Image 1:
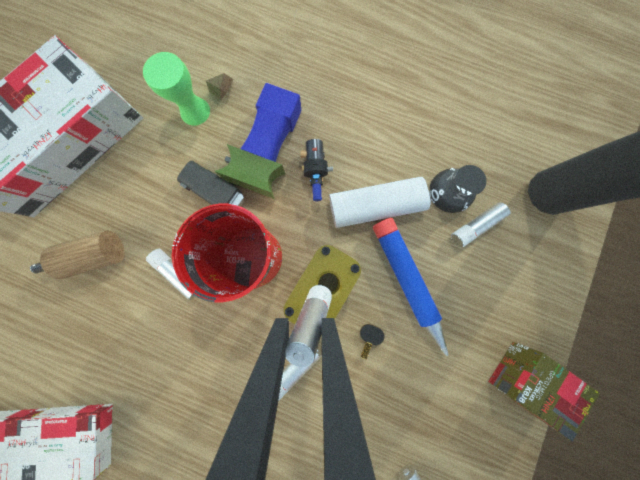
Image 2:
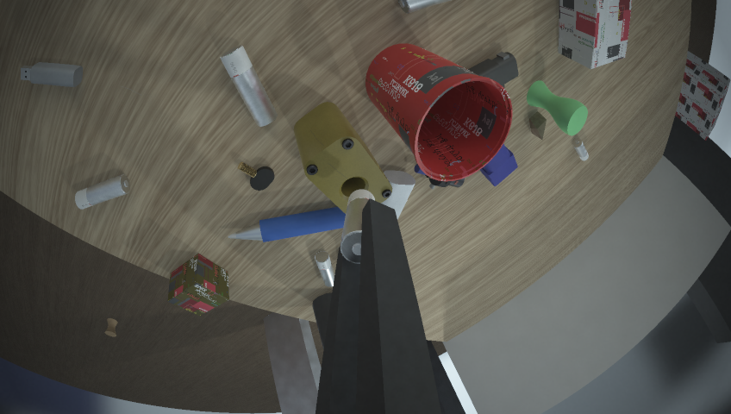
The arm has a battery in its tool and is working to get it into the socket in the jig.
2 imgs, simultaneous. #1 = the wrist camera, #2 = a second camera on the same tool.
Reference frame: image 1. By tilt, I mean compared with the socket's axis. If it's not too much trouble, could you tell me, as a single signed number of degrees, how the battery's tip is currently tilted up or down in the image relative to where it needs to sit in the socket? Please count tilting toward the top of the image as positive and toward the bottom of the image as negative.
+27°
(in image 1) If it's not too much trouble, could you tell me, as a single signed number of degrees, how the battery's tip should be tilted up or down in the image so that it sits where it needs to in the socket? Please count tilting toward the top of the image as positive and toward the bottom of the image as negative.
-27°
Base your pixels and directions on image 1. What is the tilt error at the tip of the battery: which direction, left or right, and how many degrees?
Right, 12°
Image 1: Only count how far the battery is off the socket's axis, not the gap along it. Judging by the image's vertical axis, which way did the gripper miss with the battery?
Down
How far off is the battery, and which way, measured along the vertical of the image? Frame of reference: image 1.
5.5 mm toward the bottom
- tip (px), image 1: (320, 295)
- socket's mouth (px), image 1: (329, 284)
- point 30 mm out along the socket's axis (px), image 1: (331, 287)
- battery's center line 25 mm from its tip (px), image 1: (311, 320)
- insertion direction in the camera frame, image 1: [0.00, 0.13, 0.99]
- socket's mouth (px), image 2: (354, 188)
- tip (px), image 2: (361, 201)
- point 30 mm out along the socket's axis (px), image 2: (370, 224)
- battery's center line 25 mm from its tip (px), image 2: (360, 220)
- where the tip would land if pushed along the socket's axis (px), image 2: (350, 178)
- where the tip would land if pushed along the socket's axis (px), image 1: (320, 292)
